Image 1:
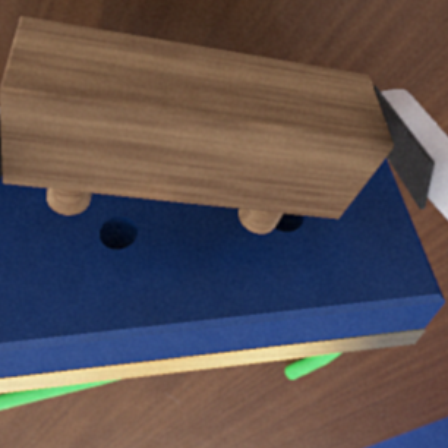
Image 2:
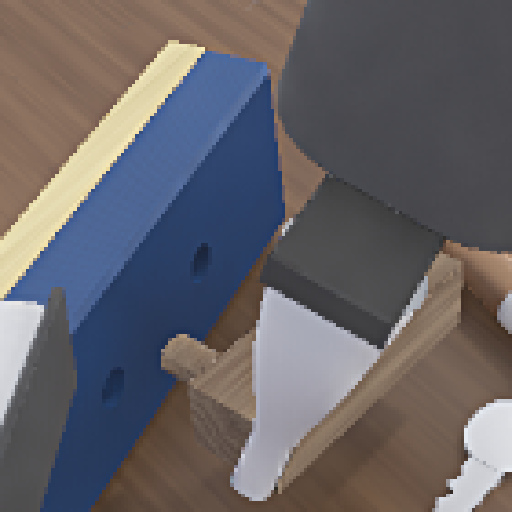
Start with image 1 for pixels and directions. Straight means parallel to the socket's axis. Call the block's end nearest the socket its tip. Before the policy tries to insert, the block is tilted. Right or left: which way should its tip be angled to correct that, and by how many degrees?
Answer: Right, 15 degrees
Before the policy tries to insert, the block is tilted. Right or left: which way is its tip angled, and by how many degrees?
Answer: Left, 15 degrees
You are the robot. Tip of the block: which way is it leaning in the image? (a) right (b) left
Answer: b
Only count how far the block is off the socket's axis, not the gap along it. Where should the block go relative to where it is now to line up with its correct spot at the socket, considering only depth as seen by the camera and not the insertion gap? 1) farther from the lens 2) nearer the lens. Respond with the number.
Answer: 1
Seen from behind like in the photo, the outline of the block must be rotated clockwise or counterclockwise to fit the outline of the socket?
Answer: counterclockwise
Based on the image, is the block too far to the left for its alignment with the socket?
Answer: Yes
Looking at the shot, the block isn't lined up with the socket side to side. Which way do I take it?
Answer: Right
